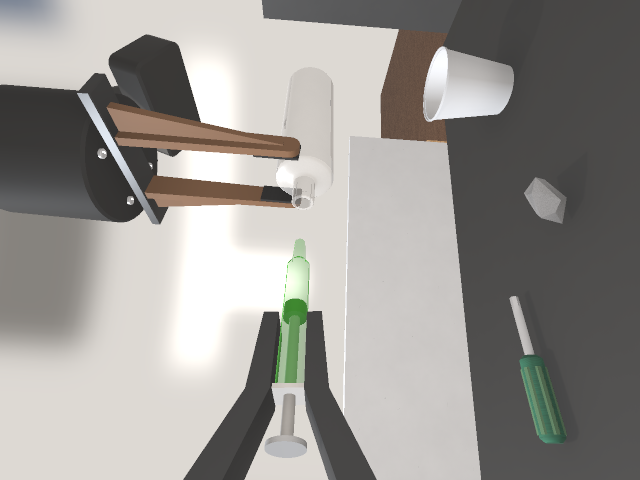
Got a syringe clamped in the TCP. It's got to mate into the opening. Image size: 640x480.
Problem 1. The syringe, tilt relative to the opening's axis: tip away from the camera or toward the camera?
away
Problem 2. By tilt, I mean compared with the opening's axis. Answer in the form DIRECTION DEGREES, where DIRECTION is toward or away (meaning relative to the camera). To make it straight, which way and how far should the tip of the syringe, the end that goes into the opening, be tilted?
toward 15
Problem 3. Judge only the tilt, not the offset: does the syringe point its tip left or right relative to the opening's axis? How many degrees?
0°
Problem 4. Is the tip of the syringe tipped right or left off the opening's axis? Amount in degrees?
0°
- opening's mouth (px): (302, 203)
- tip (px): (300, 242)
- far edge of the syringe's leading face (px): (299, 246)
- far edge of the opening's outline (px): (302, 208)
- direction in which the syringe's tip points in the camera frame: [0.00, -0.64, 0.77]
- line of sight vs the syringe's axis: 40°
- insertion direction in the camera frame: [0.02, -0.81, 0.59]
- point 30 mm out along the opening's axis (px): (299, 251)
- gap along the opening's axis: 25.1 mm
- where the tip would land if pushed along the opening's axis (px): (302, 202)
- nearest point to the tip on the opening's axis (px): (300, 243)
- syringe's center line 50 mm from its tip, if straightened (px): (292, 347)
